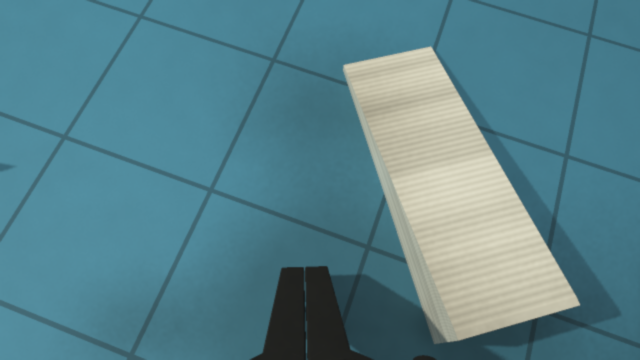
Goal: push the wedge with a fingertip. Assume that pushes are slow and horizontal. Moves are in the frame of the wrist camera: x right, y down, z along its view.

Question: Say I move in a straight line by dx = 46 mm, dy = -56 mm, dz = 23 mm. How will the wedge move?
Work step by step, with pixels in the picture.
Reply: The push goes from [305, 287] to [446, 103].
In the picture, it goes mostly up.
The center of mass is at [451, 208].
The push's line passes left of the center of mass.
Pushing up, left of the center of mass, turns it clockwise.
Answer: It slides, and turns clockwise by about 35° (seen from above).
